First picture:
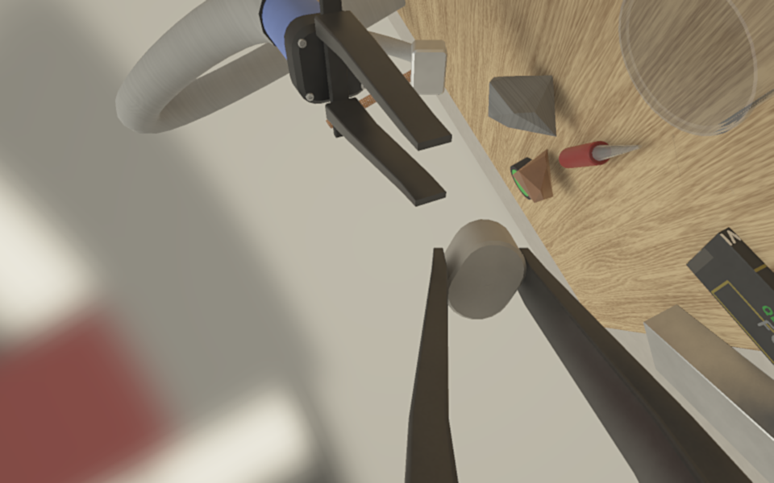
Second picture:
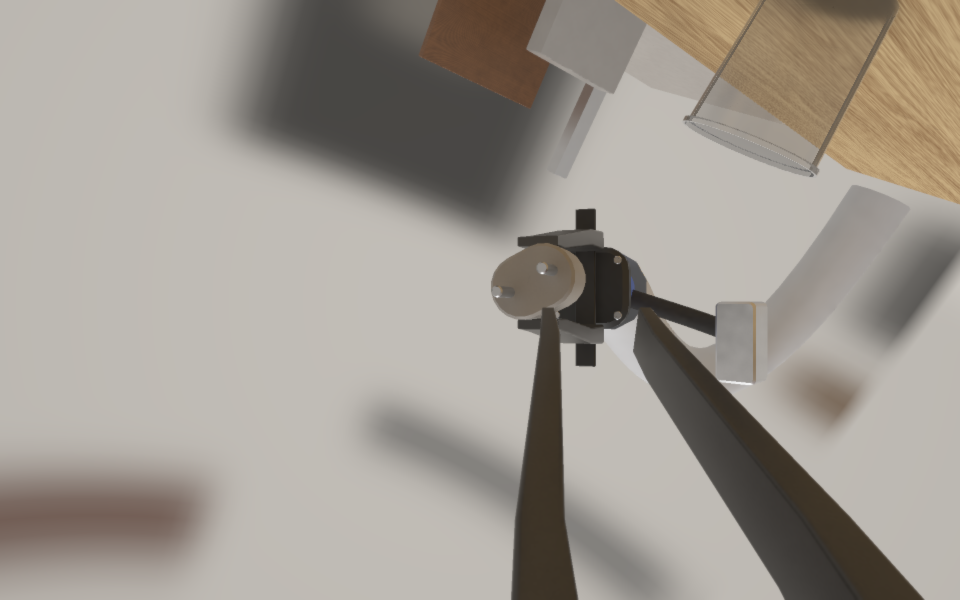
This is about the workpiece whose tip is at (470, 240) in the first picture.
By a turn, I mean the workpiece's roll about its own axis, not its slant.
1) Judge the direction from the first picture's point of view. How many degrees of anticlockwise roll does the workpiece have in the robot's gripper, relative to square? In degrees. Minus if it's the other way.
-26

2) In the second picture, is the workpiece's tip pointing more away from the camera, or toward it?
Toward
